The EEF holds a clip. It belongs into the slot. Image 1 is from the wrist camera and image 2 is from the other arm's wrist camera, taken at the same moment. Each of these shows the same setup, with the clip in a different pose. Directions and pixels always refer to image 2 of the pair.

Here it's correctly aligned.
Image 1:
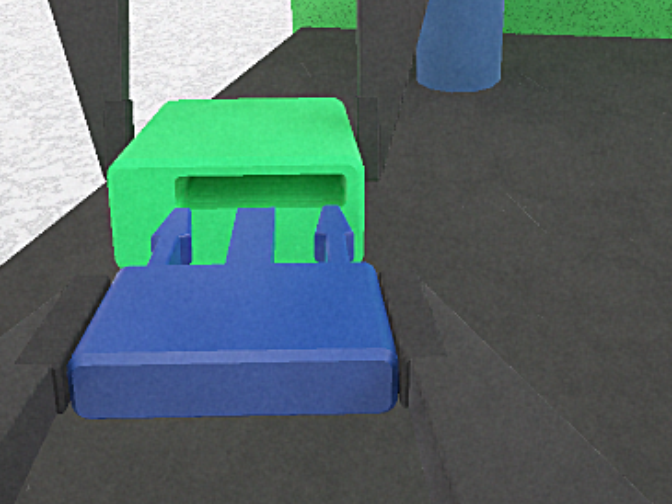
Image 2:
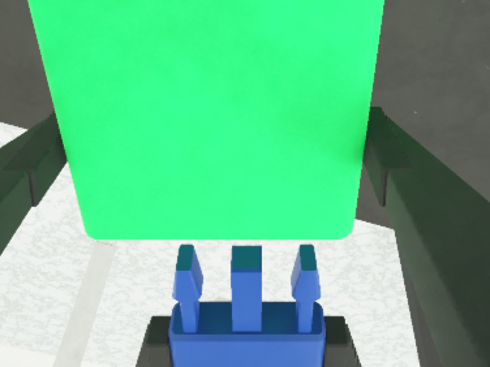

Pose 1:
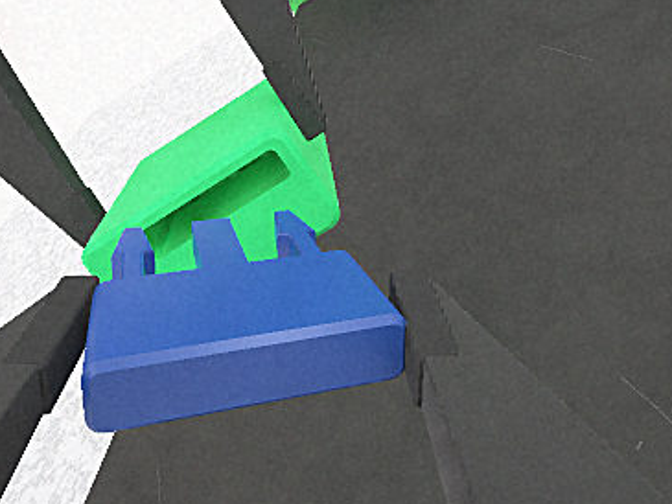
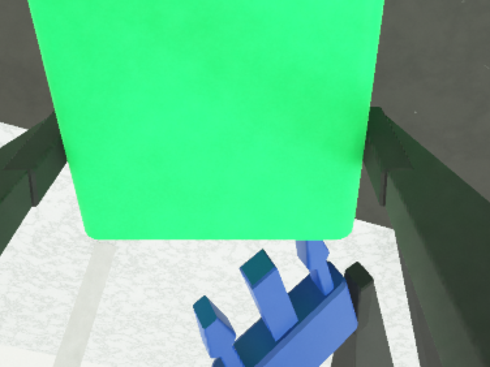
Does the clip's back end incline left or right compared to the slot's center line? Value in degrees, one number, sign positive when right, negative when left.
14

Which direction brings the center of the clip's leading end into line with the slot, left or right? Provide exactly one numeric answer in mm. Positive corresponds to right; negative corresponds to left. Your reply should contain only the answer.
-2.6

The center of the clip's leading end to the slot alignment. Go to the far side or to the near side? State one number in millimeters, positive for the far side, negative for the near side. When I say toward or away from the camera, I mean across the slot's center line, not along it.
0.9

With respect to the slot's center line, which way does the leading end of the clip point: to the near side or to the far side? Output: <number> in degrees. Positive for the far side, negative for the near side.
-2

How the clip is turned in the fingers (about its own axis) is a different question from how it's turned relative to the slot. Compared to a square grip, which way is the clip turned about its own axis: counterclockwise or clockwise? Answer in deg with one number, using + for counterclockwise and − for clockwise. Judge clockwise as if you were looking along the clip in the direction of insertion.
1

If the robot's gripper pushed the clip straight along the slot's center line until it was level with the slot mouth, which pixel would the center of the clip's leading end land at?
(257, 215)

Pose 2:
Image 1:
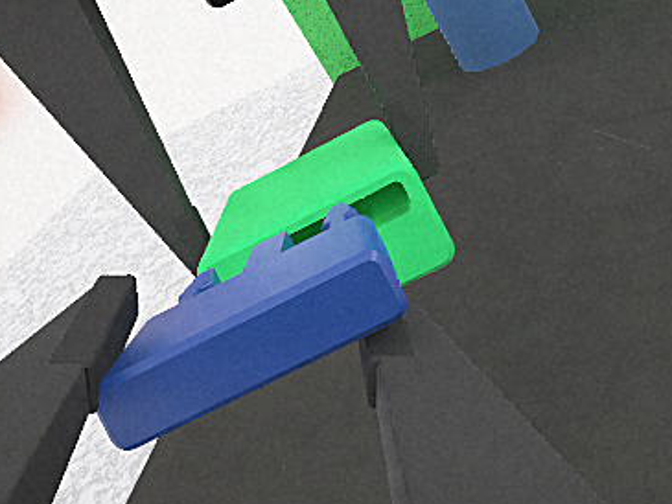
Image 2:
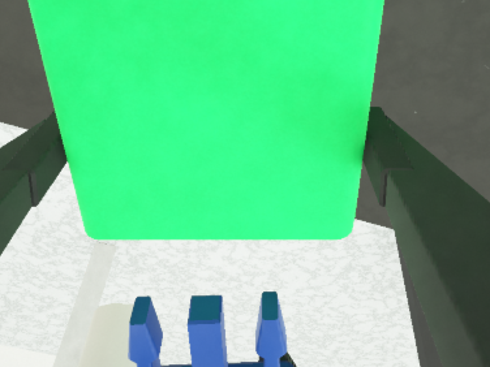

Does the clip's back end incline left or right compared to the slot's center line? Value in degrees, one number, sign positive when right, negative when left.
1

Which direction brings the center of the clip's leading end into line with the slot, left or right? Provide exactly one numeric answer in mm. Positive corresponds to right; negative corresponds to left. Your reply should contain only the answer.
10.1

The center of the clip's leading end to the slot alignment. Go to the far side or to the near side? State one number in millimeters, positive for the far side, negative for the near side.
7.2

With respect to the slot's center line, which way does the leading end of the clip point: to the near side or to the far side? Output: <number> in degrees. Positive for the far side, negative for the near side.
7

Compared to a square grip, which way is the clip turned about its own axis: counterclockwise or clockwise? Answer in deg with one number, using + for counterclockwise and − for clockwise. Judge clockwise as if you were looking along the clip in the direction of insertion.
26

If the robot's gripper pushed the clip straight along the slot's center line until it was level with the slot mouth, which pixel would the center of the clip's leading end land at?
(200, 247)

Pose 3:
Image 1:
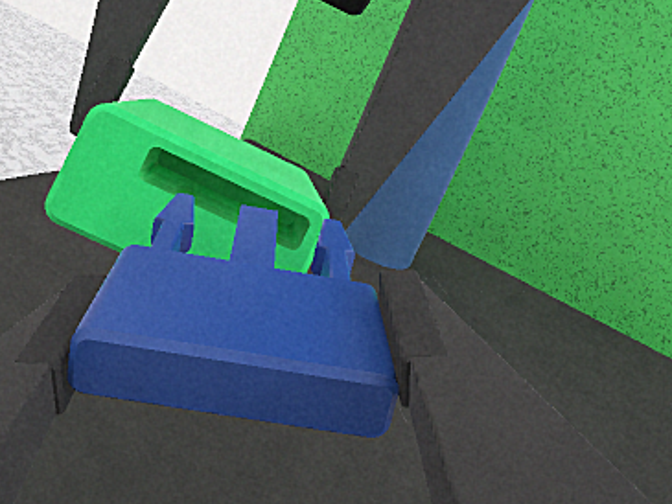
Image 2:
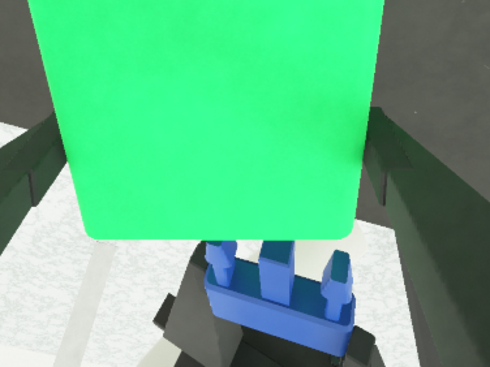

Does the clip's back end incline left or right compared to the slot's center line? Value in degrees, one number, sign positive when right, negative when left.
2

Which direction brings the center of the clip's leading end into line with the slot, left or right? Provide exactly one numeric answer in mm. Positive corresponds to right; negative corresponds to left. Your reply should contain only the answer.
-7.2

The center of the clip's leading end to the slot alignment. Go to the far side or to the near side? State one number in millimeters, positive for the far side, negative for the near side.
0.6

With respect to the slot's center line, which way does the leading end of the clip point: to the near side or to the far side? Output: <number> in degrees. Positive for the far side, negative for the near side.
-12

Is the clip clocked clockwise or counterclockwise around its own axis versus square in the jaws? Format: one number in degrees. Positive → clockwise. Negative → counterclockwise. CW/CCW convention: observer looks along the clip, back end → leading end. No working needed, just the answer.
12

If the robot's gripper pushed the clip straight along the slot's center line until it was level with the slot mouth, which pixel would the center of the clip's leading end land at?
(277, 214)

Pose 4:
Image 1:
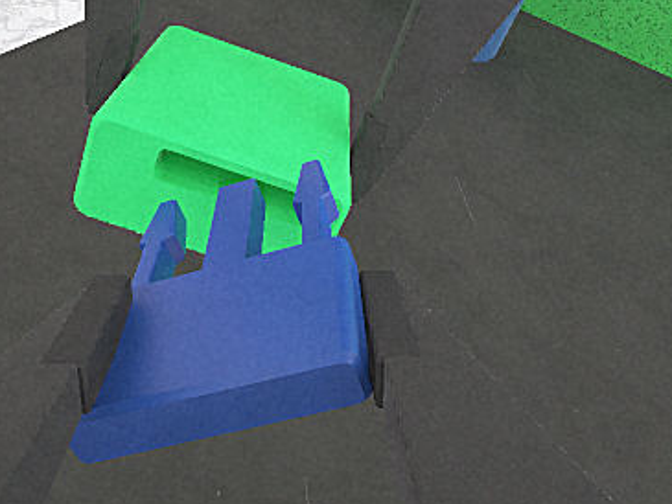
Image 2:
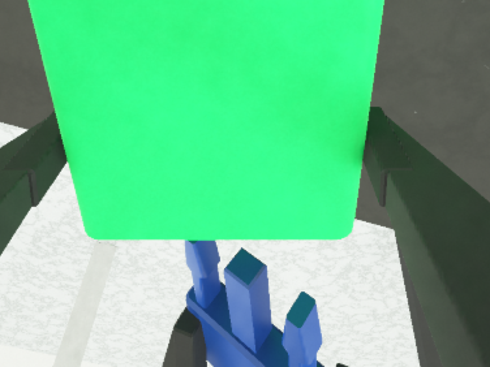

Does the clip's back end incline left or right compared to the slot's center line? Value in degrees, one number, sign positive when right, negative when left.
4

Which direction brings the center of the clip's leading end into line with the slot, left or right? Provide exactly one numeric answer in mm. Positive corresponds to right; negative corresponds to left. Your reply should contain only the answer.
0.4

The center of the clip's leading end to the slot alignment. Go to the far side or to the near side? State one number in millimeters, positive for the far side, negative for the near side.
5.9

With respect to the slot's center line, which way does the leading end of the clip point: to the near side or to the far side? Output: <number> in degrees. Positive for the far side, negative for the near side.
1

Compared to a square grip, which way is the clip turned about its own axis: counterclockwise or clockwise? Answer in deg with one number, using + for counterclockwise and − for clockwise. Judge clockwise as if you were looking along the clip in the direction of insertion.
17

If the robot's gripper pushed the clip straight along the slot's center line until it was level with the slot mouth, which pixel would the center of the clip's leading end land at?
(244, 236)
